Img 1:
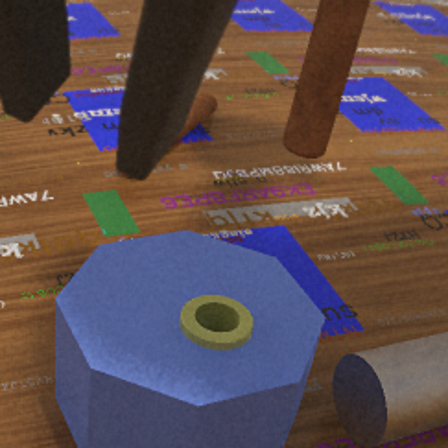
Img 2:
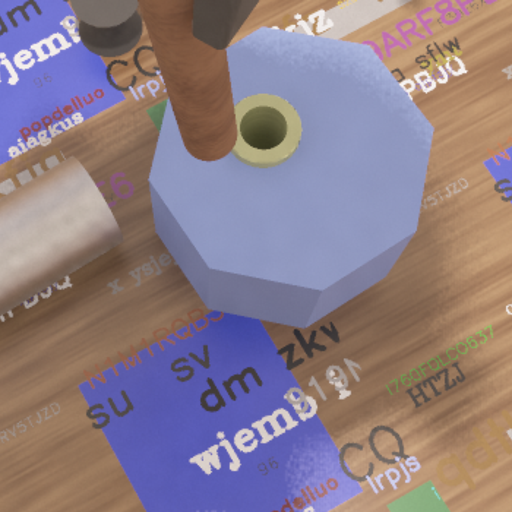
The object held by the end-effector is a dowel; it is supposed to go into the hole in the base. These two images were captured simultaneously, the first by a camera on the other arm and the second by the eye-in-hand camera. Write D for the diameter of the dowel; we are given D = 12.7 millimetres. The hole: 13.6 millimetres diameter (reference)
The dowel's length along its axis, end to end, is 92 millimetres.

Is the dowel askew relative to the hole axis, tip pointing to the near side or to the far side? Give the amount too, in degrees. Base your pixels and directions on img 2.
far side, 7°
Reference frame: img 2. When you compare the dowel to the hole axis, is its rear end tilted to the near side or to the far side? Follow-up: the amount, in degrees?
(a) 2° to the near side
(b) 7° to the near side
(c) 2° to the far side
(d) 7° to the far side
b
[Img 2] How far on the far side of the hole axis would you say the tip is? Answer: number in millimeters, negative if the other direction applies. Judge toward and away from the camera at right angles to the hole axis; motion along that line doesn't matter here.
-26.6
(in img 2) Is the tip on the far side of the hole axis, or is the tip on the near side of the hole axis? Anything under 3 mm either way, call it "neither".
near side
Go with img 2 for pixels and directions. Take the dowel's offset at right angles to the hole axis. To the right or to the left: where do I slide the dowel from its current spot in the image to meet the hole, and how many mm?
To the right, 13.3 mm
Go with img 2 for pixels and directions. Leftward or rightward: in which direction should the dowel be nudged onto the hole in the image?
Rightward
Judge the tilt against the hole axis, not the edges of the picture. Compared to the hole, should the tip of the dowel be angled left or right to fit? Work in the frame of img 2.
Left.
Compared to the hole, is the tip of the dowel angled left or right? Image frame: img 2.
Right.
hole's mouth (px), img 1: (217, 317)
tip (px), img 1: (302, 151)
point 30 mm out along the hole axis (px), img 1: (231, 233)
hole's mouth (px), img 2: (263, 127)
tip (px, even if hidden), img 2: (210, 136)
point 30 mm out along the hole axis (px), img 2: (271, 72)
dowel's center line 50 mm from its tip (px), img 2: (187, 38)
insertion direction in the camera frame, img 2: [0.04, 0.22, 0.97]
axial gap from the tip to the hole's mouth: 45.9 mm
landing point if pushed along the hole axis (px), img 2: (208, 211)
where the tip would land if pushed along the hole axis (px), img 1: (275, 277)
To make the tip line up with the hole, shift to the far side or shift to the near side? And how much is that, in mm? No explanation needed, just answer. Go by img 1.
near side, 25.7 mm
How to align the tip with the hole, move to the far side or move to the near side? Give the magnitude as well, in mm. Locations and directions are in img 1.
near side, 25.7 mm
